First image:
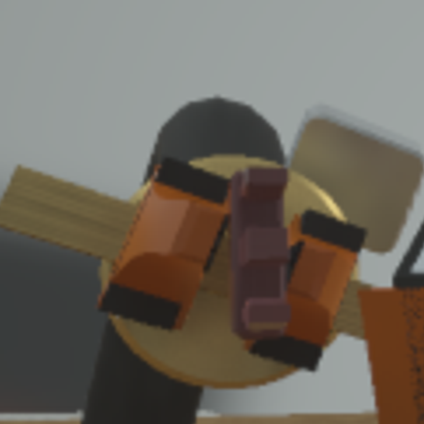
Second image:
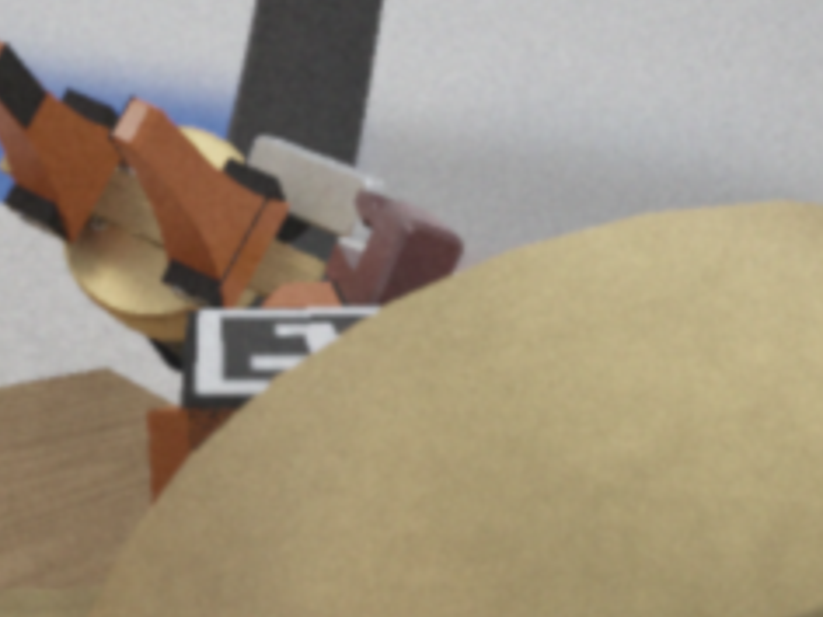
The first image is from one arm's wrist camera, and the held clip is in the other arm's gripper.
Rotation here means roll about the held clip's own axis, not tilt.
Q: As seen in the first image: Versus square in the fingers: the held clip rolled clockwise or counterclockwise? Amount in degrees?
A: 21° counterclockwise

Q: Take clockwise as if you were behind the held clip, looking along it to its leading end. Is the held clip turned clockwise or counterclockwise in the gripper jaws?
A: Clockwise

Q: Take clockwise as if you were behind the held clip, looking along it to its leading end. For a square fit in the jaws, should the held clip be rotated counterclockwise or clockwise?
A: Counterclockwise

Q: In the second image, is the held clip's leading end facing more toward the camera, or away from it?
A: Away
